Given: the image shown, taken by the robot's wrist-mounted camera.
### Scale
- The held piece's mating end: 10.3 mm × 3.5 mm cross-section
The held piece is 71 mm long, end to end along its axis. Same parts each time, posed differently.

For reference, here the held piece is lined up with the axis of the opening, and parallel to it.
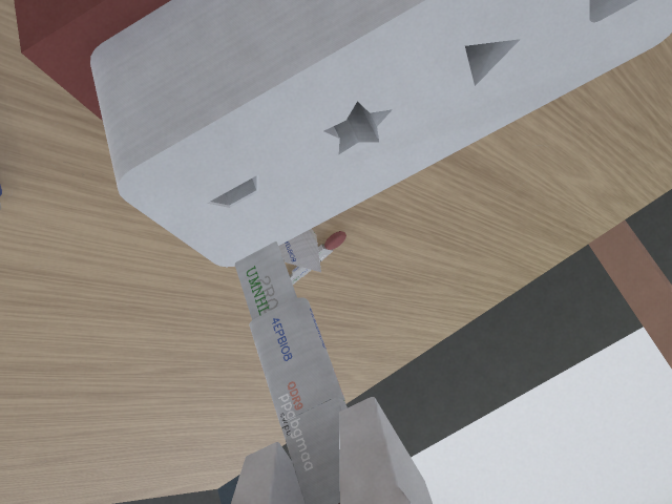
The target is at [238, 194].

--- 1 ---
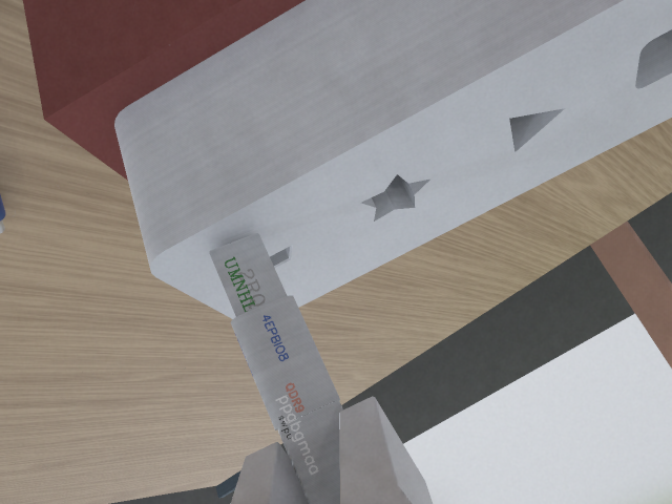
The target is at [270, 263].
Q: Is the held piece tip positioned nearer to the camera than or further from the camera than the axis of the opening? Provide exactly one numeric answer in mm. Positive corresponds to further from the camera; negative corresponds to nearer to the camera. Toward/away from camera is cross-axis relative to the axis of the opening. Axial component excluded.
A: -13.3
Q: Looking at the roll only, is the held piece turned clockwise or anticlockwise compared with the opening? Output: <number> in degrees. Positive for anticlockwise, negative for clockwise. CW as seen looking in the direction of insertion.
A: -22.9
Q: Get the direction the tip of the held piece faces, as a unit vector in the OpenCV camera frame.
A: [-0.42, -0.86, 0.30]

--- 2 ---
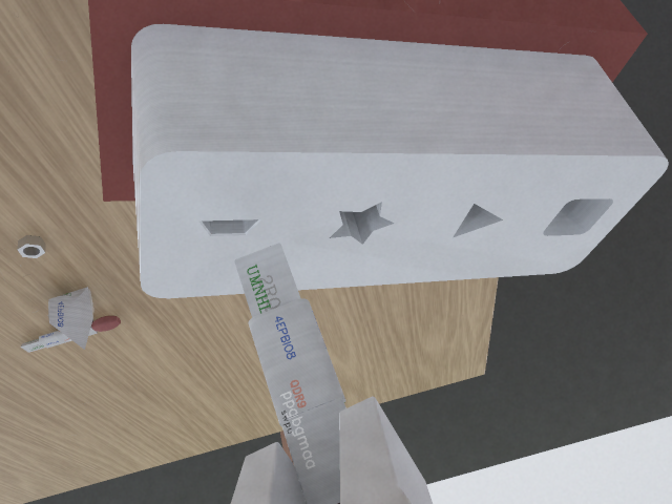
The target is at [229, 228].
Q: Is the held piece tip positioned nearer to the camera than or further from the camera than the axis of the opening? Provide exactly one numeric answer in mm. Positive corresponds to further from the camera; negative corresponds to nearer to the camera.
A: +1.1
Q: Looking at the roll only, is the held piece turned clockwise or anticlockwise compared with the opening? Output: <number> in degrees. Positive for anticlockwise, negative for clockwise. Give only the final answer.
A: +23.4
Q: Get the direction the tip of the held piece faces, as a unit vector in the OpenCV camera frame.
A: [-0.34, -0.81, 0.49]

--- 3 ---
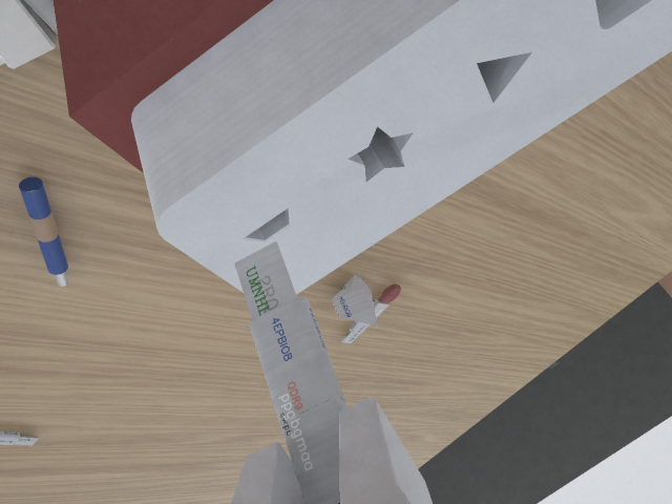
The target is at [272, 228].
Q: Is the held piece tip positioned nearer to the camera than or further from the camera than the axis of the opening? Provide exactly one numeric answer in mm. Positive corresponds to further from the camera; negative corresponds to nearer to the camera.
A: -7.1
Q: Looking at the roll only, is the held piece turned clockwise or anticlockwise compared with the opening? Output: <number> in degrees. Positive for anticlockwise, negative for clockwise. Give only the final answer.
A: -4.6
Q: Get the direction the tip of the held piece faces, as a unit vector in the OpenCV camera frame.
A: [-0.34, -0.81, 0.49]

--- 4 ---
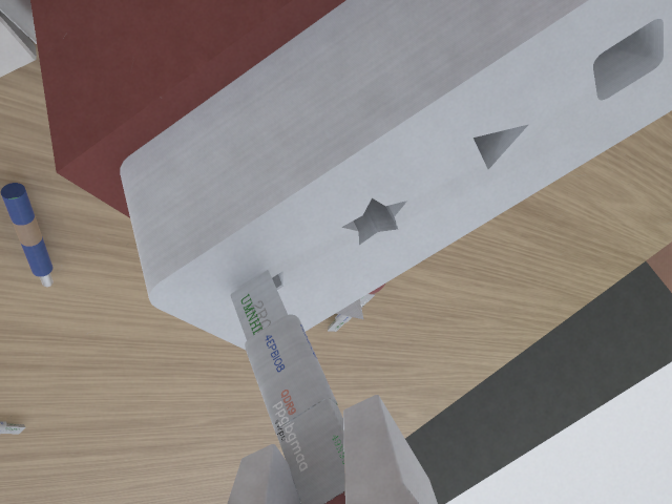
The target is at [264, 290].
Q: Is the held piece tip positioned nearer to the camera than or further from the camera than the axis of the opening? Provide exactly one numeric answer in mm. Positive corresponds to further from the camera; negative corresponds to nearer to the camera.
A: -4.8
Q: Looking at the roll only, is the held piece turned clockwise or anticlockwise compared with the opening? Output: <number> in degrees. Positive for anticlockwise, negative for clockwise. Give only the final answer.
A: -4.5
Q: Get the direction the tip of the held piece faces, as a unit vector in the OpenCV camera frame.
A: [-0.37, -0.66, 0.65]

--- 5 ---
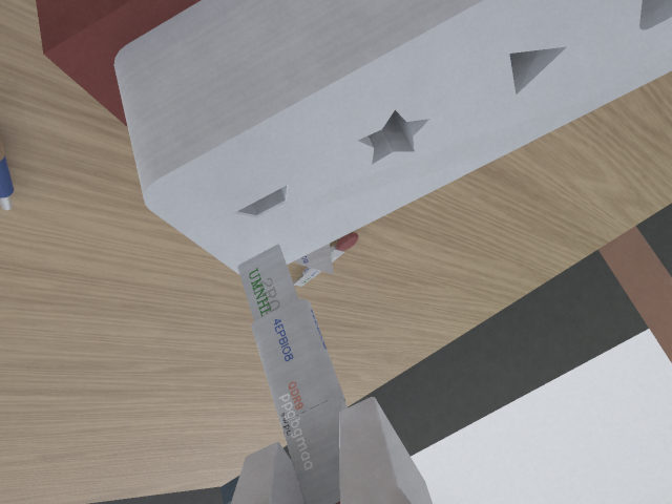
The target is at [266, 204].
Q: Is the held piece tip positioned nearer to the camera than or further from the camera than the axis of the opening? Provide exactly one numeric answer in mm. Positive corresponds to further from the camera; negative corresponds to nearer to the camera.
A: +4.5
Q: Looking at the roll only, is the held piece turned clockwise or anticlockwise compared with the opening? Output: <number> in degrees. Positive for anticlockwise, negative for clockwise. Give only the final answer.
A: 0.0
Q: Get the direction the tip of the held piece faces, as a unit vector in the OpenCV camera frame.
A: [-0.33, -0.79, 0.51]

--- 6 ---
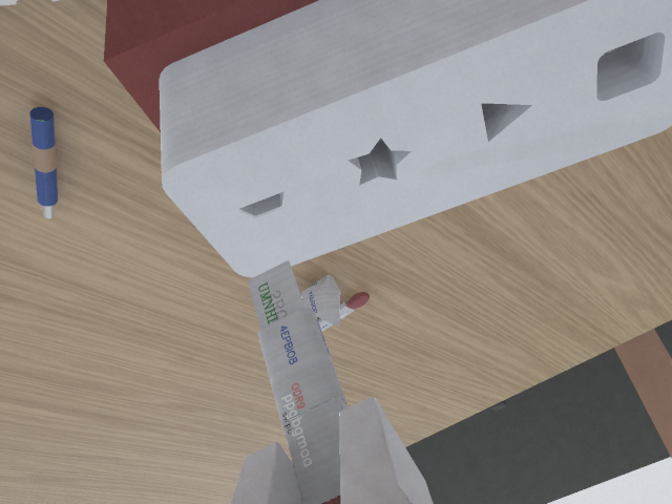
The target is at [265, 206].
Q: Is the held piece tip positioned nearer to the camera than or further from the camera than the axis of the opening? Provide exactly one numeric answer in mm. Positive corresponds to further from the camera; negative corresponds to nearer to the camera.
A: -4.0
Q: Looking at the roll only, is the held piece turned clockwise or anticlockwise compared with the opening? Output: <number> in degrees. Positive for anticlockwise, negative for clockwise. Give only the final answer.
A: +1.2
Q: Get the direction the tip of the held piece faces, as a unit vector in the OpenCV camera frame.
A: [-0.29, -0.71, 0.64]
